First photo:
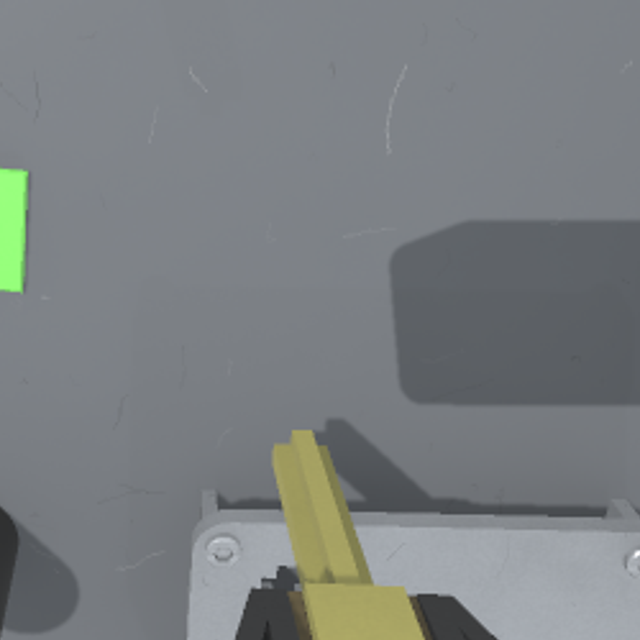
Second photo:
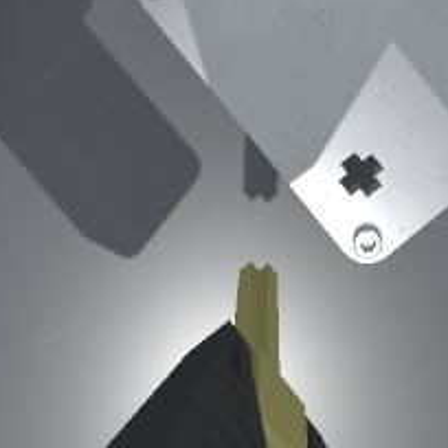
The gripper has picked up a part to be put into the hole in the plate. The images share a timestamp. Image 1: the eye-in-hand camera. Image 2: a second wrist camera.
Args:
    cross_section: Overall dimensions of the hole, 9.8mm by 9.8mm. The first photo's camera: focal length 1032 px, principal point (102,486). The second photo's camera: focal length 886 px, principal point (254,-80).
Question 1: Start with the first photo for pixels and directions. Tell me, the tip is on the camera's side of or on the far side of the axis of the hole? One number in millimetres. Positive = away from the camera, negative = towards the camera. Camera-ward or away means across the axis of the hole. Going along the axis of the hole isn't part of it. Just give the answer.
-31.1
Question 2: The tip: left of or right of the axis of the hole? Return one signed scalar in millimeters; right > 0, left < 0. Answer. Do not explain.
7.1
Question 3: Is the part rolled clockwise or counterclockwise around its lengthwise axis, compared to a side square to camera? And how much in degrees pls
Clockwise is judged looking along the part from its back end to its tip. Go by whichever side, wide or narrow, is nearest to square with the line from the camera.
clockwise, 20°
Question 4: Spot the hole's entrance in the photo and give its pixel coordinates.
(287,588)
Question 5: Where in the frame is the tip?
(299,453)
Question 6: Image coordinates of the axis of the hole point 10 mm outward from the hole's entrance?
(293,621)
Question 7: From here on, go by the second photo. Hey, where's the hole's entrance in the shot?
(361,174)
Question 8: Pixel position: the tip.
(257,281)
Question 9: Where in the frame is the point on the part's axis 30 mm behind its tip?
(255,348)
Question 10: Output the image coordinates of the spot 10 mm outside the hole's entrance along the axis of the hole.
(366,188)
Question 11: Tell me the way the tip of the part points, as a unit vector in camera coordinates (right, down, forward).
[0.02, -0.01, 1.00]
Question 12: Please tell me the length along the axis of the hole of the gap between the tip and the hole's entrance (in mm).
6.4 mm
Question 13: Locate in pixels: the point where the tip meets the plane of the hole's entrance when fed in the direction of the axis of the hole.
(257,269)
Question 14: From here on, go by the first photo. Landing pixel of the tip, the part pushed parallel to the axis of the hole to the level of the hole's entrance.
(294,435)
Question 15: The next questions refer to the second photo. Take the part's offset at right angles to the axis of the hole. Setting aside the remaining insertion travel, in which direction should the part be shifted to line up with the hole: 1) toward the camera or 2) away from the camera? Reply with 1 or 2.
1
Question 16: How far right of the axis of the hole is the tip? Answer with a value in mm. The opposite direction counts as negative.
-27.0
